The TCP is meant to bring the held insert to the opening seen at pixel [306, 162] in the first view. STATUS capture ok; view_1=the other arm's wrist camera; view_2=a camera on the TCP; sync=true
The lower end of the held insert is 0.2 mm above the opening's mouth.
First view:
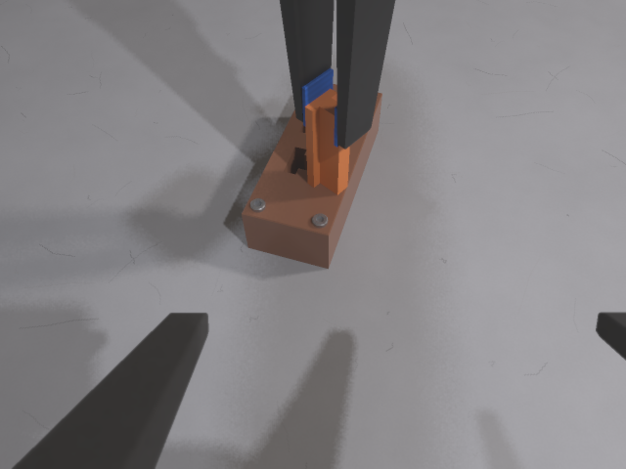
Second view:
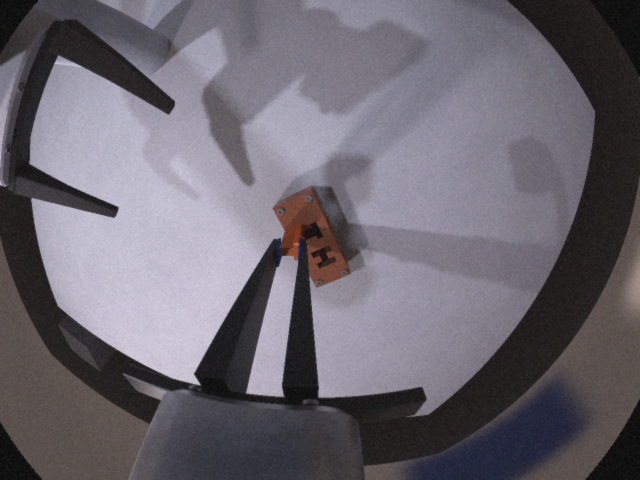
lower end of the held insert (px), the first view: [330, 182]
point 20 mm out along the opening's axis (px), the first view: [304, 129]
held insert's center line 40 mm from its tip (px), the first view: [331, 111]
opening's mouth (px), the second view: [311, 232]
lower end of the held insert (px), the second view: [293, 231]
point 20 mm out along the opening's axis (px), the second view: [311, 241]
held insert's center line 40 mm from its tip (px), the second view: [289, 250]
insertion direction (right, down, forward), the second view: [0.00, -0.38, 0.93]
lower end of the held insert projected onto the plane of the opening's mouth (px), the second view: [293, 231]
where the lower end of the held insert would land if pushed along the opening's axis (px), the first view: [330, 182]

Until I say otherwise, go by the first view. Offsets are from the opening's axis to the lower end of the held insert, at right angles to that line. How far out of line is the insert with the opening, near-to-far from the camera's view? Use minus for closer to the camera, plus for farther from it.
-12.1 mm

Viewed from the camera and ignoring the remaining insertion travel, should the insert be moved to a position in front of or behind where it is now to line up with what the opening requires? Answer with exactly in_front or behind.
behind

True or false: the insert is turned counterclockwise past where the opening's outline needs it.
False

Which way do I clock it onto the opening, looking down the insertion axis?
Counterclockwise

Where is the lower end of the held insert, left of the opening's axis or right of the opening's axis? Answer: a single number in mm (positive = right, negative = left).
10.6

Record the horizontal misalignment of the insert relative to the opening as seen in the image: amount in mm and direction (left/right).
10.6 mm right

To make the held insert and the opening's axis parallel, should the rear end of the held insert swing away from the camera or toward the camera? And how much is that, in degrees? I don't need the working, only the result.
0.0°

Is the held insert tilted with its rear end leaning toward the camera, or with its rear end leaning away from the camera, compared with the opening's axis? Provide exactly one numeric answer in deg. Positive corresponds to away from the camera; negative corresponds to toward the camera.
0.0

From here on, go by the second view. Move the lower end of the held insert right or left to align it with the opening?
right
